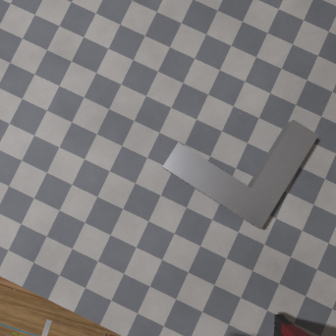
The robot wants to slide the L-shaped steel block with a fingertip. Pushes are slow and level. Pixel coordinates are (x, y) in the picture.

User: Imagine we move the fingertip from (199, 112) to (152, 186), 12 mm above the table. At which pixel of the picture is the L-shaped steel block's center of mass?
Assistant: (244, 175)

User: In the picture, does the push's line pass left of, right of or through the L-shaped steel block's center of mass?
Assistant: Left of it

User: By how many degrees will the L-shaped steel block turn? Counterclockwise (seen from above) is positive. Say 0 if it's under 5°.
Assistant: 31
